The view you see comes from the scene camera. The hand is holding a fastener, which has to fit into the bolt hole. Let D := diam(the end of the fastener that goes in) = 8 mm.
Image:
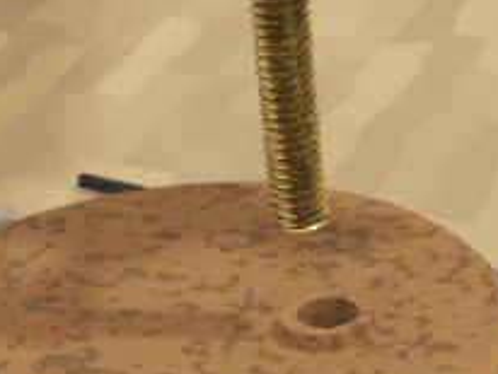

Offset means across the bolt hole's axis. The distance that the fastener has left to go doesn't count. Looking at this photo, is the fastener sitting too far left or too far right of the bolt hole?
It's sitting too far left.
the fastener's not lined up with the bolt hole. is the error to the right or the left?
to the left
